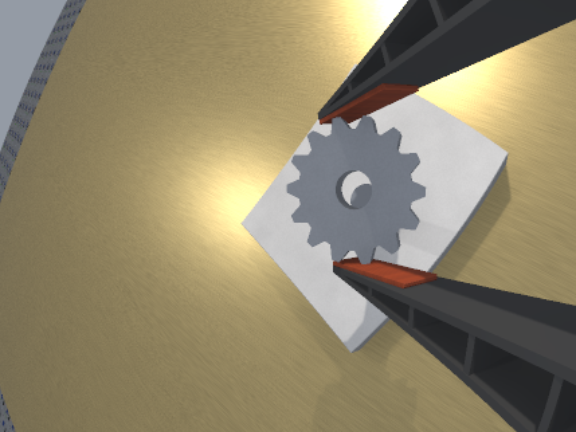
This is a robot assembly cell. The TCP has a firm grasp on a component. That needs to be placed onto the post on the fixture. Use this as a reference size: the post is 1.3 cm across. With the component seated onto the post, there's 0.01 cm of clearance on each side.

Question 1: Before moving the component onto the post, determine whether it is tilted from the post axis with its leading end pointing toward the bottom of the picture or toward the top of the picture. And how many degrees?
up, 19 degrees

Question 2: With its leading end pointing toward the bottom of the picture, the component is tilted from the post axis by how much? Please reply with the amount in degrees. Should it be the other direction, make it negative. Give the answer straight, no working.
-19

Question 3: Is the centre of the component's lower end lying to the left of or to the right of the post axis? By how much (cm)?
right, 0.1 cm

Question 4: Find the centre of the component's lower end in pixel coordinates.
[358, 189]

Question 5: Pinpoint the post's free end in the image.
[365, 199]

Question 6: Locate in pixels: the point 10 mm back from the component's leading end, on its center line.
[353, 189]

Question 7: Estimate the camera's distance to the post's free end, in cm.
14.7 cm

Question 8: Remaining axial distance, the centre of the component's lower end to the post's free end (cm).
1.2 cm

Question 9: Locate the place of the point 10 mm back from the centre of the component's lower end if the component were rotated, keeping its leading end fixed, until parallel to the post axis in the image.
[350, 181]

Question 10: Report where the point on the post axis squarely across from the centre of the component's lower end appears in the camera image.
[356, 191]

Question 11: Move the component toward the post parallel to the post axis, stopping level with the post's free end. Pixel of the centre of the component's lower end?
[367, 198]
